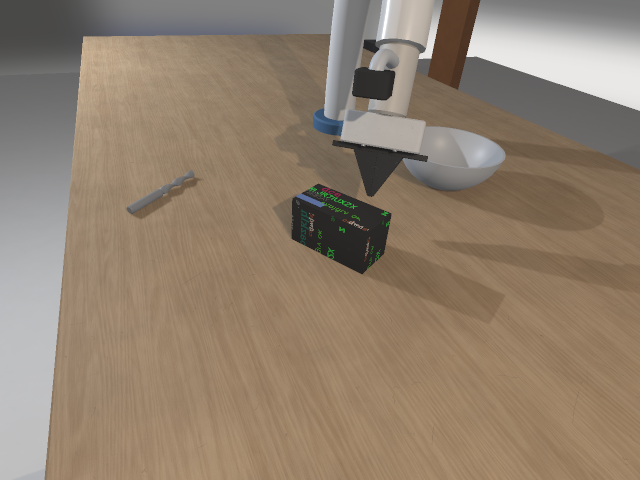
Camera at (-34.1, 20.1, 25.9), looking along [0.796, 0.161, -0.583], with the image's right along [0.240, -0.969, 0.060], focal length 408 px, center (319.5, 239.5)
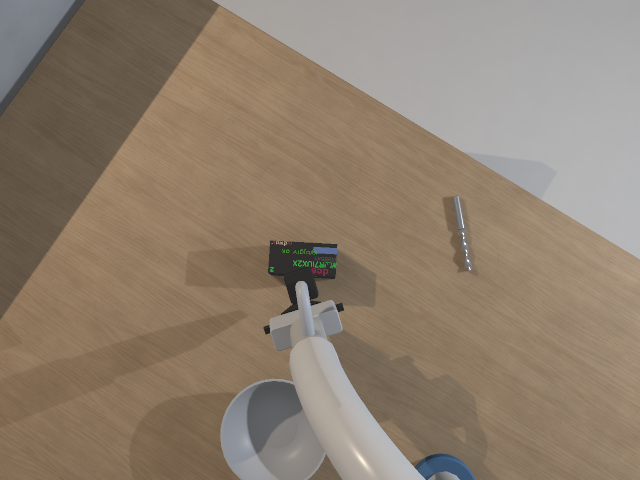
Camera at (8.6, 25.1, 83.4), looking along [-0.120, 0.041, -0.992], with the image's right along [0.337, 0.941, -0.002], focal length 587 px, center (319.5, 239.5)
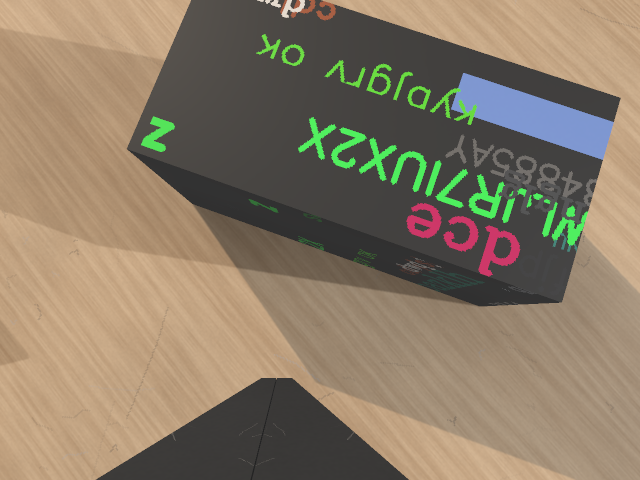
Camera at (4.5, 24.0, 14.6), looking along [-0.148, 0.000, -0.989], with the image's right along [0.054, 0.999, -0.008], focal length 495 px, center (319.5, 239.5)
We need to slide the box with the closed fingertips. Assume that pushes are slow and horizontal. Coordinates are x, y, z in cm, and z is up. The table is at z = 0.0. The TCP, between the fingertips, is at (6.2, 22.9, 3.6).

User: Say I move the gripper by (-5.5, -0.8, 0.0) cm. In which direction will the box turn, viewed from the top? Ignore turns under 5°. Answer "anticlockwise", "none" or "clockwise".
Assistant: clockwise
